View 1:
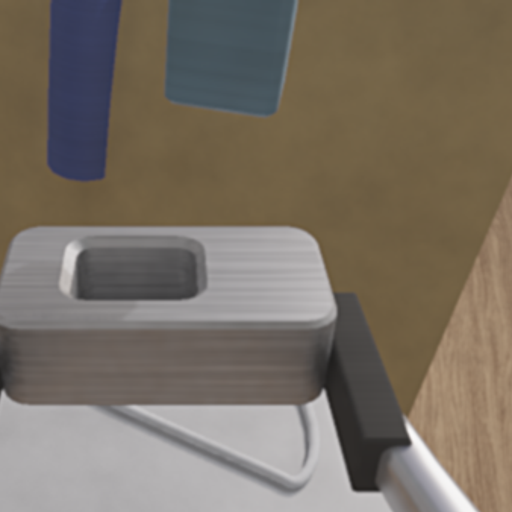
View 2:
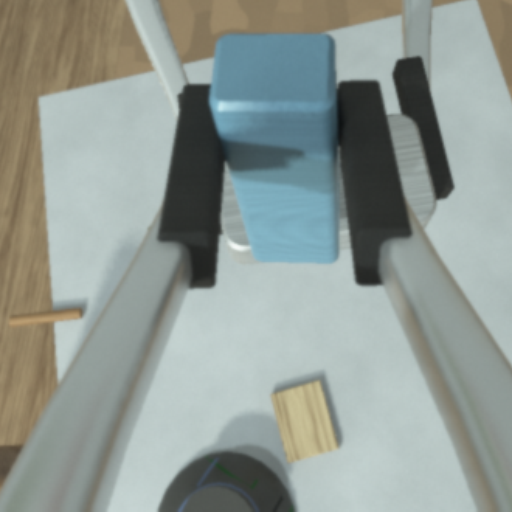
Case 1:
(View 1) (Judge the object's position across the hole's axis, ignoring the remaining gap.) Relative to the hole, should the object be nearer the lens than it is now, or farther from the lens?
Nearer
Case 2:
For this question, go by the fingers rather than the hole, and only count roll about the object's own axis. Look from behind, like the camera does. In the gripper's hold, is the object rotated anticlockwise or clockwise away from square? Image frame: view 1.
It's rotated clockwise by 4.1 degrees.
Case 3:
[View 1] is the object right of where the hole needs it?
yes
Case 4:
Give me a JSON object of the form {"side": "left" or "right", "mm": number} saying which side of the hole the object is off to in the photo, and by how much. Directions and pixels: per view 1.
{"side": "right", "mm": 14}
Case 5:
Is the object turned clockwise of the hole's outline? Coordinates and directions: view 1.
Yes.
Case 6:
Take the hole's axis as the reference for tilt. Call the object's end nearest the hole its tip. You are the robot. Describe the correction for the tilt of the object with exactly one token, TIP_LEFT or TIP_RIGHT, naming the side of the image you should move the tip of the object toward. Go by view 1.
TIP_RIGHT
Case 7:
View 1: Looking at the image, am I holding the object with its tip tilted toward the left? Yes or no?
Yes
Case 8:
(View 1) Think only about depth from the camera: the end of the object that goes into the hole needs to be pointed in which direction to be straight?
Toward the camera
